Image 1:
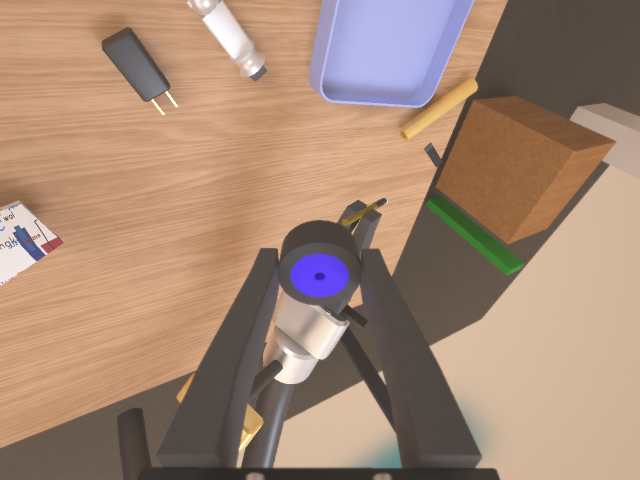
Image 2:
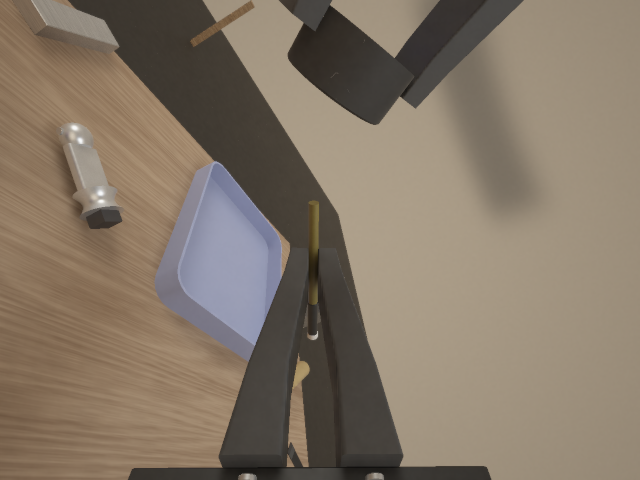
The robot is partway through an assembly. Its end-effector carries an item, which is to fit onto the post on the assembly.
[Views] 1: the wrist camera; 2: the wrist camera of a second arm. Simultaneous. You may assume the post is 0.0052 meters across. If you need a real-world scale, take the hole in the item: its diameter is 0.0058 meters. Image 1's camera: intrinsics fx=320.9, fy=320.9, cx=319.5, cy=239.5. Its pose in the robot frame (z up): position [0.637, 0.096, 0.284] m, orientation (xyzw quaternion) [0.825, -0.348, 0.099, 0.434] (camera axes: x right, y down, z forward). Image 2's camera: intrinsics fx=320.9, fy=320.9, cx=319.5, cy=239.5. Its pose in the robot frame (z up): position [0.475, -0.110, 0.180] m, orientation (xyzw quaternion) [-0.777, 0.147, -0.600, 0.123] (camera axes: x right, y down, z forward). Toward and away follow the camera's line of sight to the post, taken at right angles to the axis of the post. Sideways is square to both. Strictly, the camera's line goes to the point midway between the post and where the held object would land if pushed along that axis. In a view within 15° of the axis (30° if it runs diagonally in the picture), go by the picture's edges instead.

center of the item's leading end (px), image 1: (319, 251)
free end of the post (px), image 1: (345, 222)
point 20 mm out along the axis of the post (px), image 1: (332, 229)
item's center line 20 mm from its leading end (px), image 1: (319, 274)
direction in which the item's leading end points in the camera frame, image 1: [0.00, -0.58, 0.81]
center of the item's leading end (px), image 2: (334, 90)
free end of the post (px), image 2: (313, 202)
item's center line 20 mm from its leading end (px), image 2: (365, 42)
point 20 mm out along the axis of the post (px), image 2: (314, 162)
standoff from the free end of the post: 0.0501 m
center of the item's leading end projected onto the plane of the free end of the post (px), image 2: (330, 204)
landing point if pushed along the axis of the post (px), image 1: (353, 230)
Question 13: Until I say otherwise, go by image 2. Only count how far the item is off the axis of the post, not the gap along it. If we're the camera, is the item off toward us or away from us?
toward us
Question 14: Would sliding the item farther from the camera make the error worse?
No
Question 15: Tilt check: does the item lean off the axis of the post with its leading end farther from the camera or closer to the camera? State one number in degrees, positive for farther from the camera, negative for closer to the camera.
+3.7
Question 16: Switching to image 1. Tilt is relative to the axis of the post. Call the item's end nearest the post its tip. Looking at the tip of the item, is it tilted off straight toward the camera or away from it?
Away
